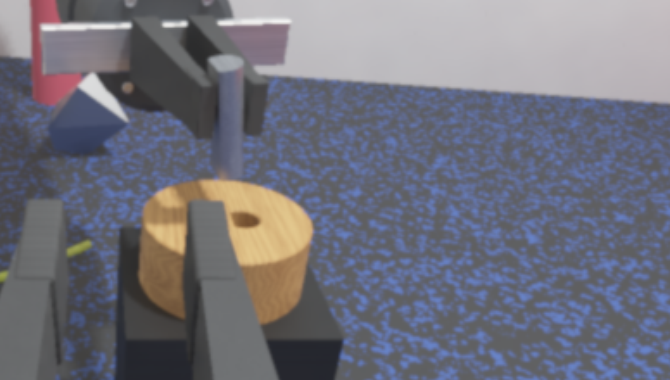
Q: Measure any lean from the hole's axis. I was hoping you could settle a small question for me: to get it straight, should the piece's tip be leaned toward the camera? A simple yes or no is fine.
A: Yes
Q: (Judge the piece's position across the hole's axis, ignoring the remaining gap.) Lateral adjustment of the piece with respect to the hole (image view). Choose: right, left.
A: Right
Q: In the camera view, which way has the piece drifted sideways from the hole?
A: To the left
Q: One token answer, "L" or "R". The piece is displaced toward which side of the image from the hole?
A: L
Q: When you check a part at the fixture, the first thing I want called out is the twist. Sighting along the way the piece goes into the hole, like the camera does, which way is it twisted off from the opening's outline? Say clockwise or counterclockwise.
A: counterclockwise
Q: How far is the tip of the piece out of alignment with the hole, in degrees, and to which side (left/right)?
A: 6 degrees, right
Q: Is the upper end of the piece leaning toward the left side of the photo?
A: Yes
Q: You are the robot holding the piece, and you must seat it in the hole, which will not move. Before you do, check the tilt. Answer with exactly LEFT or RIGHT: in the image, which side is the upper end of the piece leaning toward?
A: LEFT
